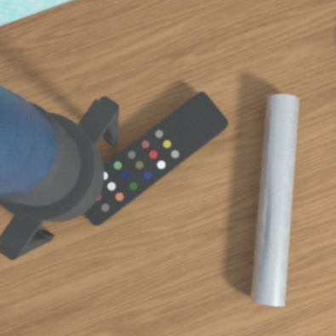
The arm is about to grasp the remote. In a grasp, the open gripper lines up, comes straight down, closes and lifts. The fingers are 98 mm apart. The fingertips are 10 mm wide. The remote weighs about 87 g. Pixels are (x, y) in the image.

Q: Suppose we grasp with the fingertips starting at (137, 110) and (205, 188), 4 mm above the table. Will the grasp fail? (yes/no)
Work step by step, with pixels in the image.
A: Way in: clear.
The fingers overlap it by 13 mm from their tips.
Width at the pads: 42 mm
Once gripped, the pads press on it about 5° from head-on.
Weight: about 87 g
Center of mass: (150, 158), 21 mm horizontally from the middle of where it's gripped
The pads can hold that.
Answer: no
